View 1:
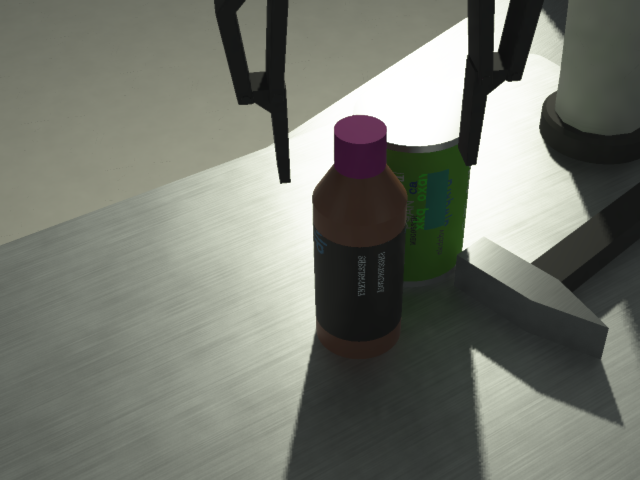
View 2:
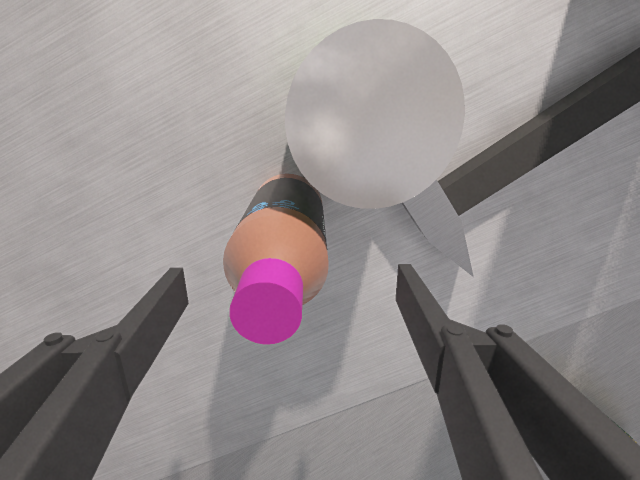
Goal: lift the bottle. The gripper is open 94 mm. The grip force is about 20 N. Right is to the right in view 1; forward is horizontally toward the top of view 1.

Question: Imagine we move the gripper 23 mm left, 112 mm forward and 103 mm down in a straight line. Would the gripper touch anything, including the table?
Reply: Yes
